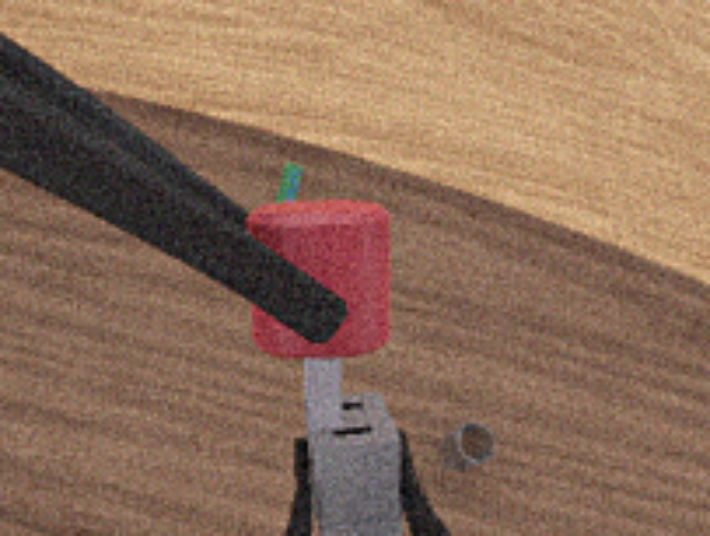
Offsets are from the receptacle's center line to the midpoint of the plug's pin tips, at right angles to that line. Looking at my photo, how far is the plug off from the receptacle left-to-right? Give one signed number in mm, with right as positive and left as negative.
-5 mm
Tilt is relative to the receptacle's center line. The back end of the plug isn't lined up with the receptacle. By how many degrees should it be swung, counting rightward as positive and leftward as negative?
-3°
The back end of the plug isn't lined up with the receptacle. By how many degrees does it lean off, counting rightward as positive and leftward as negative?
+3°
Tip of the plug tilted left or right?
Left
